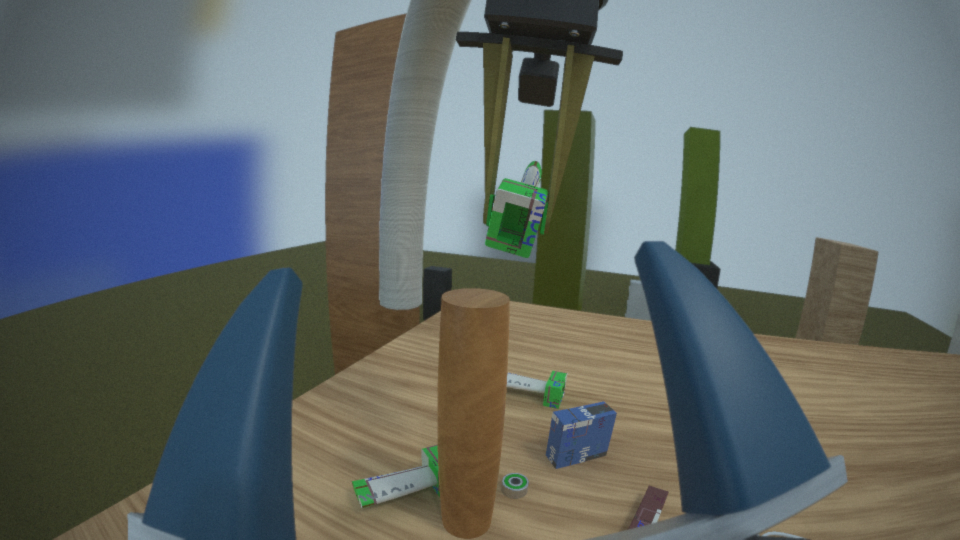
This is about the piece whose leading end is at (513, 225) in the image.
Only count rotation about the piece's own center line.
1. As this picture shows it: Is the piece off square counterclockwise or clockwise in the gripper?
Clockwise
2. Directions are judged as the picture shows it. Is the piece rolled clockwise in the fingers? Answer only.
Yes
